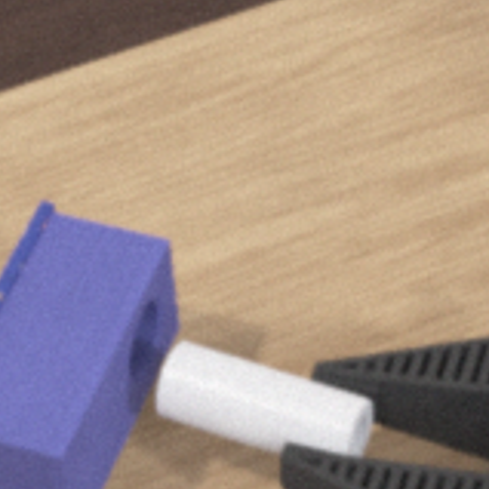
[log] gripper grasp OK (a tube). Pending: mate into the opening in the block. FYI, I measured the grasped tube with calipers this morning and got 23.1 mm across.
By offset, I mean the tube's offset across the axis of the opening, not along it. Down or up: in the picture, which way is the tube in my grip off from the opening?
down
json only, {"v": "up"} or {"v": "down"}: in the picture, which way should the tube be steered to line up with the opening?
{"v": "up"}
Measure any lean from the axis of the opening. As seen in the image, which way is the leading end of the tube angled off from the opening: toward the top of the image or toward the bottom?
top
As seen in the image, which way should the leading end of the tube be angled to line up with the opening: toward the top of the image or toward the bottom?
bottom
